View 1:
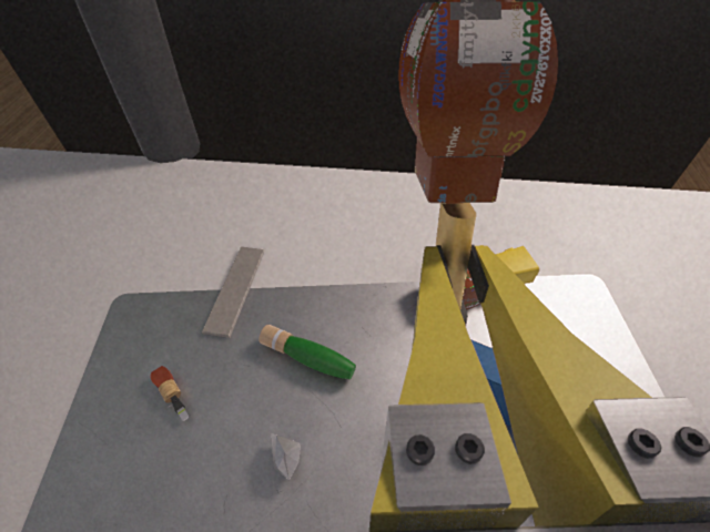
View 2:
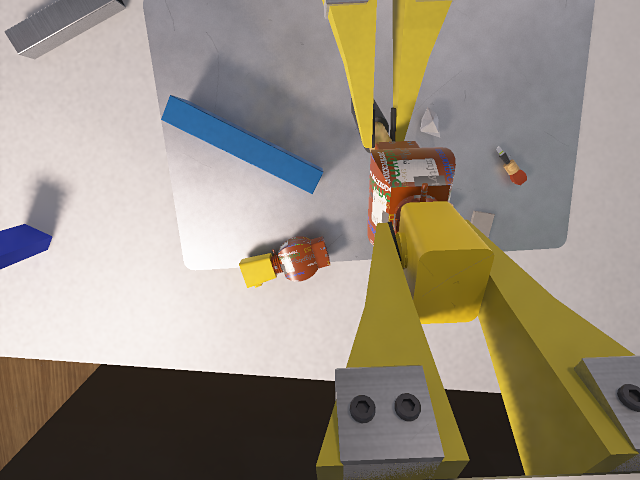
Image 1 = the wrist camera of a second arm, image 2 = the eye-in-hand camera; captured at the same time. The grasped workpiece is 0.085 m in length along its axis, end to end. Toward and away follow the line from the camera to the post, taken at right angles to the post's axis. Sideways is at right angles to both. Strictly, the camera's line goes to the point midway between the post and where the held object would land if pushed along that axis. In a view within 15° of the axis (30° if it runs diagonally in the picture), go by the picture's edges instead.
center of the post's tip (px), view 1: [457, 206]
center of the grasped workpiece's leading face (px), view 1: [452, 185]
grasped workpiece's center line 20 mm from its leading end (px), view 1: [461, 114]
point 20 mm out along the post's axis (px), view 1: [467, 139]
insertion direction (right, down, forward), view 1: [0.00, 0.85, 0.53]
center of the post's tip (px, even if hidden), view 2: [387, 160]
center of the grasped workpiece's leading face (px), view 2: [393, 168]
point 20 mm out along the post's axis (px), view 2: [394, 177]
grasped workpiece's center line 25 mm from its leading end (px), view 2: [404, 192]
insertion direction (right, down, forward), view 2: [-0.02, -0.55, 0.83]
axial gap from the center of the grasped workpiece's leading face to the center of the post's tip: 6.1 mm
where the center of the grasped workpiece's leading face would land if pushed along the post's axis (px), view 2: [391, 163]
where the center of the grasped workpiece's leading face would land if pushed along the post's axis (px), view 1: [449, 204]
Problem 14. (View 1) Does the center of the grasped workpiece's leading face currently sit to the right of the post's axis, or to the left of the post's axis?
left
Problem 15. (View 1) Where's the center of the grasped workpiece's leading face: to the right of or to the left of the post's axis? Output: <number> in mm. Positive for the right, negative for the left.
-2.5
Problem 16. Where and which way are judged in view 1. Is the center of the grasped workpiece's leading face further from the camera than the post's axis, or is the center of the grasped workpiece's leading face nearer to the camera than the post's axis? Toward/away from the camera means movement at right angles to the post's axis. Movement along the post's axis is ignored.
further
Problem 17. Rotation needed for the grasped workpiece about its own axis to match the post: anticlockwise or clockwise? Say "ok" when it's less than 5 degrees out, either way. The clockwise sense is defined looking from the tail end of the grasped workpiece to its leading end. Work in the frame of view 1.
ok
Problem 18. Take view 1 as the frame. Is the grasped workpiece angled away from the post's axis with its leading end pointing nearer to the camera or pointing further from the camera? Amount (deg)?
0 degrees
